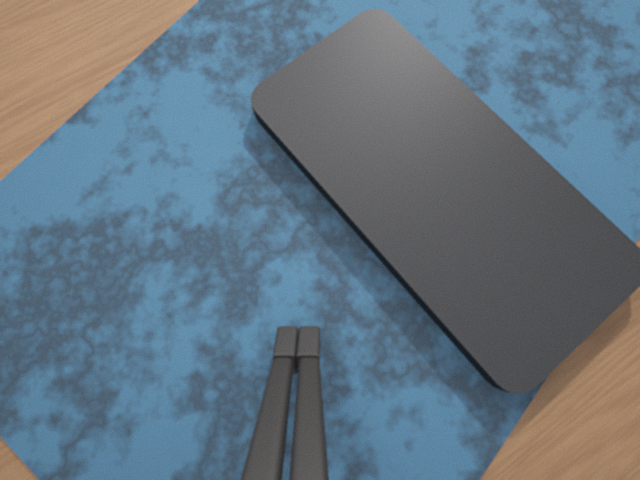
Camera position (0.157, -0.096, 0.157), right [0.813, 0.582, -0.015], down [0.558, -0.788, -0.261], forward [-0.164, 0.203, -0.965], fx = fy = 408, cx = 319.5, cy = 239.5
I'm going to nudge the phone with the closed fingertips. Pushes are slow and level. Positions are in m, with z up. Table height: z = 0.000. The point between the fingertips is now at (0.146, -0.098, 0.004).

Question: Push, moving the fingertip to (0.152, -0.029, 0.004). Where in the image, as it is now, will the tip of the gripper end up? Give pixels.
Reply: (414, 201)

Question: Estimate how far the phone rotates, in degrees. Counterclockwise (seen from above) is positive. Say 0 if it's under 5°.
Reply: 0

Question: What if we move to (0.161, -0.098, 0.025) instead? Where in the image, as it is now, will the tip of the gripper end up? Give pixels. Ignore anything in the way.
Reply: (334, 363)

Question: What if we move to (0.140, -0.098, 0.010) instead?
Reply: (285, 326)

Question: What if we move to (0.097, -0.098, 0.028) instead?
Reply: (175, 245)

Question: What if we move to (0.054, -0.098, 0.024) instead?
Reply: (88, 180)
